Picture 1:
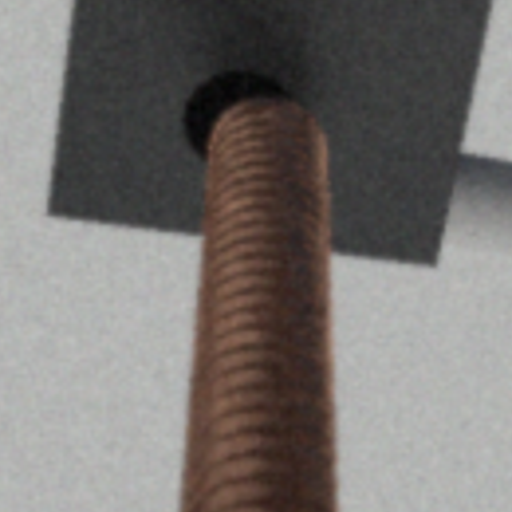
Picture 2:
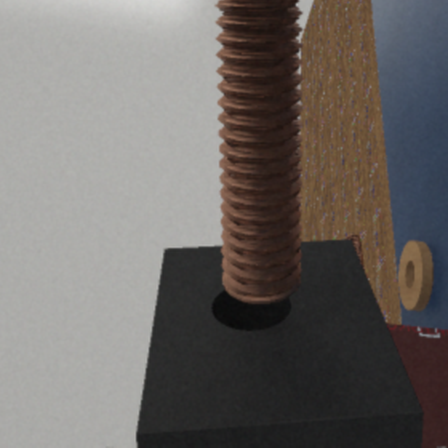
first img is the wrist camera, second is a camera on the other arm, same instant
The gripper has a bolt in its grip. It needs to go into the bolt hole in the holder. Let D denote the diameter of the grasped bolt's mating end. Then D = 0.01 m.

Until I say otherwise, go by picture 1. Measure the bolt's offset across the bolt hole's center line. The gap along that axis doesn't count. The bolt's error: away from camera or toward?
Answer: Toward the camera.

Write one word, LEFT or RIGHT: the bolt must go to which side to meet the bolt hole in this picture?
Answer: LEFT

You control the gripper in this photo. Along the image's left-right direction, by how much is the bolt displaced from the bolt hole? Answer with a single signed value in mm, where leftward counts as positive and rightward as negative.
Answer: -2 mm

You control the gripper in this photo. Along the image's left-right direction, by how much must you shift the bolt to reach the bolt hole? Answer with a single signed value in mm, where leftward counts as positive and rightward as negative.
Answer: +2 mm
